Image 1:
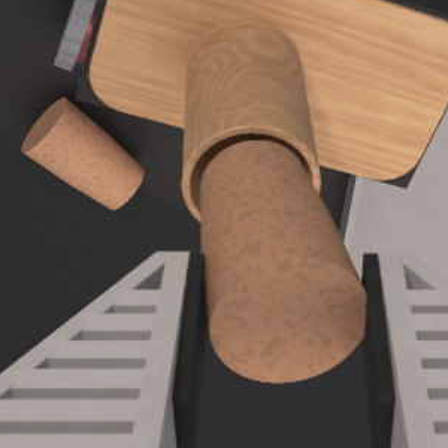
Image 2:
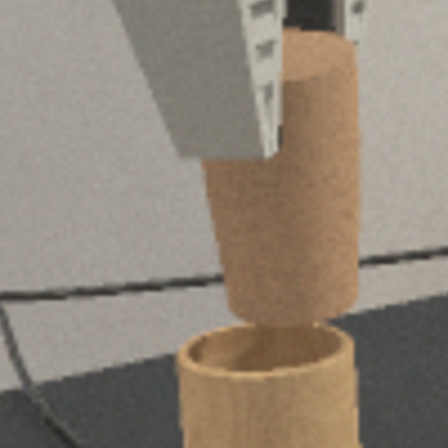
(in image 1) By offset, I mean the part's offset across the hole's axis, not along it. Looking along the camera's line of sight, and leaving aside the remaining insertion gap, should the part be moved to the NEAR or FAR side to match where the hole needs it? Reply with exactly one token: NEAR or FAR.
FAR

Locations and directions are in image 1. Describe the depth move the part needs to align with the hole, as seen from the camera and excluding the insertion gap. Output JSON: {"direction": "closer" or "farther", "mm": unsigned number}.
{"direction": "farther", "mm": 4.8}

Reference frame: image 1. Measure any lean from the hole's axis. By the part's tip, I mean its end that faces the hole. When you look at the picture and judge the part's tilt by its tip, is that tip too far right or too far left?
The tip is too far left.
